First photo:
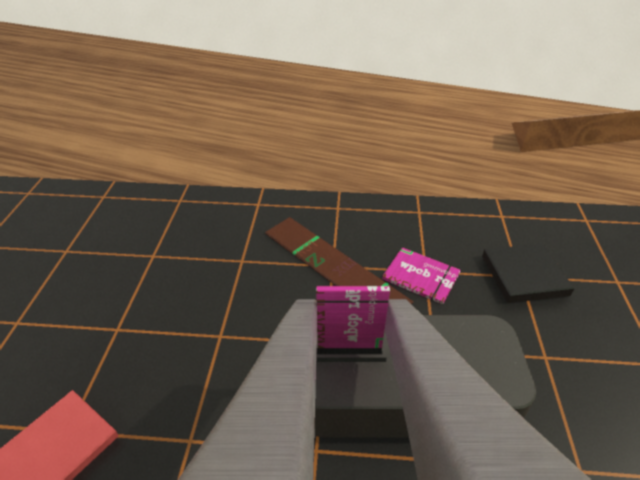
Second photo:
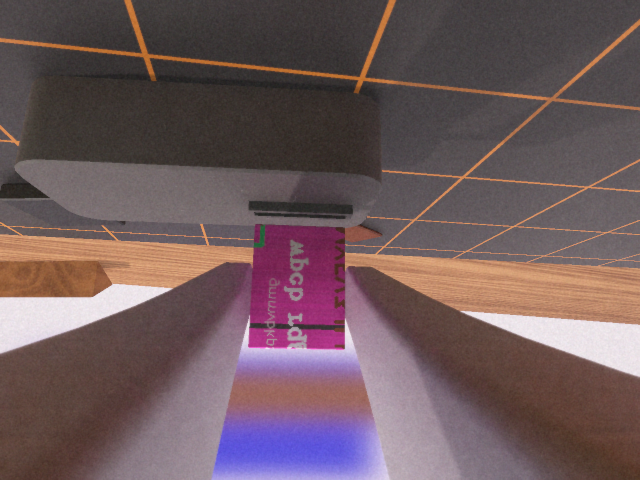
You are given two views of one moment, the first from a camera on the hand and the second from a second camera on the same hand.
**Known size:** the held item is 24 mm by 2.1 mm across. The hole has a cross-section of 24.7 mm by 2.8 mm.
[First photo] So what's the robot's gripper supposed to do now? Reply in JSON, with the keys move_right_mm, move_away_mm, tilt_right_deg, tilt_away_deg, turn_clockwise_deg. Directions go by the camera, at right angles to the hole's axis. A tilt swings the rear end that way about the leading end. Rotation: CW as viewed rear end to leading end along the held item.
{"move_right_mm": 0.0, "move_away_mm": -0.4, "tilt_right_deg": 0, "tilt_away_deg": 0, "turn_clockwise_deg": 0}
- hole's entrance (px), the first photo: x=349, y=351
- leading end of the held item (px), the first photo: x=349, y=345
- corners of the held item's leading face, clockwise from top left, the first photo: x=317, y=343, x=381, y=343, x=382, y=348, x=317, y=348
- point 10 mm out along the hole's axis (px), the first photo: x=350, y=335
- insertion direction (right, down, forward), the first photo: [0.00, 0.75, 0.66]
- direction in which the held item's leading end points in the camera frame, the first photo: [0.00, 0.75, 0.66]
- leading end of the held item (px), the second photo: x=300, y=226
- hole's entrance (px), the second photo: x=300, y=215
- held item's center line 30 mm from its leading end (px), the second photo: x=296, y=340
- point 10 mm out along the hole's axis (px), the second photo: x=299, y=251
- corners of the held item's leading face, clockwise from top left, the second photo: x=254, y=223, x=345, y=227, x=344, y=229, x=255, y=226
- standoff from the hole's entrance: 3.0 mm
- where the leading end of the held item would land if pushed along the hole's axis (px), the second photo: x=300, y=216
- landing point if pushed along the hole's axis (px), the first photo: x=349, y=350
